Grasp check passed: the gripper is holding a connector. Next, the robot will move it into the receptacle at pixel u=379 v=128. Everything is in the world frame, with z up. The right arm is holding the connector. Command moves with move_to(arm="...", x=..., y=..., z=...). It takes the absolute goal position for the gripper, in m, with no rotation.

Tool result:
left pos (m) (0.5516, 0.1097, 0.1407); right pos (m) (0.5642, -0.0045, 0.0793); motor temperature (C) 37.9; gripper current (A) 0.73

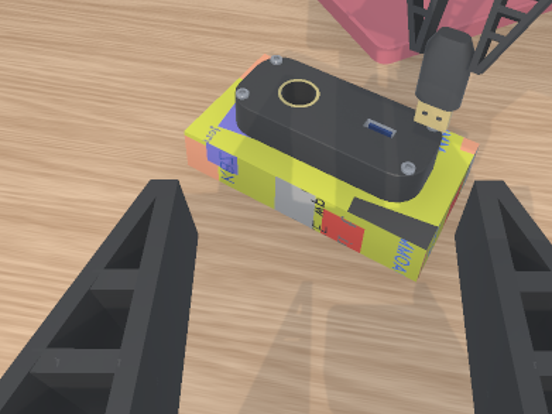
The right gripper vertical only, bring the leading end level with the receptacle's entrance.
move_to(arm="right", x=0.5642, y=-0.0045, z=0.0664)
